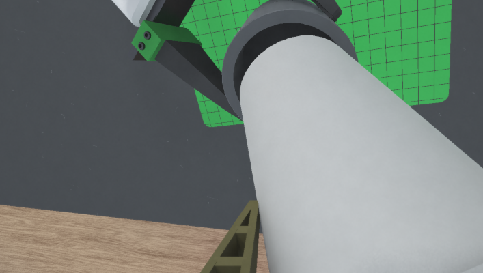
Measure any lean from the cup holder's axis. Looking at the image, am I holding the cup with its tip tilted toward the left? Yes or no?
Yes

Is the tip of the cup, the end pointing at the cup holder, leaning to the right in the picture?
No

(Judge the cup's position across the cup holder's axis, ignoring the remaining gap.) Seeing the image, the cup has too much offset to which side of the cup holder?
The right

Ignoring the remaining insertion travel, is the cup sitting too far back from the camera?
Yes.

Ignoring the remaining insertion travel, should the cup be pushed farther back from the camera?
No.

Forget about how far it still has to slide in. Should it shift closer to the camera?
Yes

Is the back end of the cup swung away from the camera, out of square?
Yes

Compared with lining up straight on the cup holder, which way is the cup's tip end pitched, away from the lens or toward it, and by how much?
Toward the lens, 13°

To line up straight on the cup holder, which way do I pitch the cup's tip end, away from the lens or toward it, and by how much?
Away from the lens, 13°
